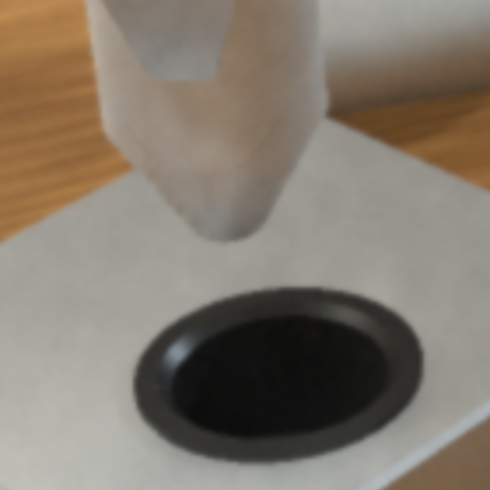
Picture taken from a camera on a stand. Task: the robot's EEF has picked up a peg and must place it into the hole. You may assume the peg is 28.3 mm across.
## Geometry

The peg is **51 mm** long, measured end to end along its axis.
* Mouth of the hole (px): (278, 367)
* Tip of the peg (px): (228, 222)
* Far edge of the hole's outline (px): (271, 307)
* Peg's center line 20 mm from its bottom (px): (213, 89)
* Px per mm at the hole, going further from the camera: 4.3
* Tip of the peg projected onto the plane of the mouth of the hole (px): (245, 364)
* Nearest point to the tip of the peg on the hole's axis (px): (263, 225)
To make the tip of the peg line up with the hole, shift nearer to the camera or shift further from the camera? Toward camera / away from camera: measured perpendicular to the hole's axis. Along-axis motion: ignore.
Nearer
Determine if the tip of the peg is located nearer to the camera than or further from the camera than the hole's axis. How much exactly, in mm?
Further, 1.6 mm
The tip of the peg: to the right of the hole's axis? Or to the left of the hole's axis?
Left
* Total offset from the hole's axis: 4.6 mm
